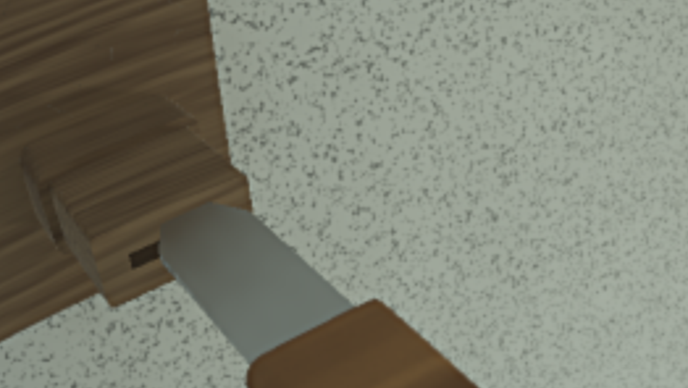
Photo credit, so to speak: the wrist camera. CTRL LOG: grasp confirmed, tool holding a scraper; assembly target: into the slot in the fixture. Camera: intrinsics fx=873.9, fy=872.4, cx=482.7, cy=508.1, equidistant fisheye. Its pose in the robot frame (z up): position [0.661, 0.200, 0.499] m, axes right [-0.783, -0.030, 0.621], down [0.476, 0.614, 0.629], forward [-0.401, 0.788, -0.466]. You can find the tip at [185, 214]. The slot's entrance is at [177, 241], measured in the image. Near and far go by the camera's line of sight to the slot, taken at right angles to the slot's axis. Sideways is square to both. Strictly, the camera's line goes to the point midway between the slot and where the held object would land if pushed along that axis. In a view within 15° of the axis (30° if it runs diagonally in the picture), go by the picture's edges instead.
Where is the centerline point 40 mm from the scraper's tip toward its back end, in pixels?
[312, 344]
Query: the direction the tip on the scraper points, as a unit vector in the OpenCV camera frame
[-0.62, -0.63, 0.47]
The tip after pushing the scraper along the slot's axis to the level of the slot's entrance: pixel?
[178, 208]
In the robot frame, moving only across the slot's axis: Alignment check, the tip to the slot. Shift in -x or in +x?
+x
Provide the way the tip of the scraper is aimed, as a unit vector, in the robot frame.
[0.00, 0.00, -1.00]
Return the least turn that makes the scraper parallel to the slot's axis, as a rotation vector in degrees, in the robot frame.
[0, 0, 0]
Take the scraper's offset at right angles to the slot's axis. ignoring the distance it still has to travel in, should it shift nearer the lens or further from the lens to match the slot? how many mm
further from the lens, 5 mm
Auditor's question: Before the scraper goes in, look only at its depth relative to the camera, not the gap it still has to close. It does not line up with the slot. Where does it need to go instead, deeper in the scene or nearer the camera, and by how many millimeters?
Deeper in the scene, 5 mm
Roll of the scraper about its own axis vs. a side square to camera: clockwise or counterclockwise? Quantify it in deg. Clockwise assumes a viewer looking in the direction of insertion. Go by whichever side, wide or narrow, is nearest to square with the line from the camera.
Clockwise, 24 deg
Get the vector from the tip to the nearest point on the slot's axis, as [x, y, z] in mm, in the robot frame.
[1.4, 5.9, 0.0]
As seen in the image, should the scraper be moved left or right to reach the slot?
Left
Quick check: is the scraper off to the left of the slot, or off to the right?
It's off to the right.
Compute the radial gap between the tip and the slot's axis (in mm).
6 mm
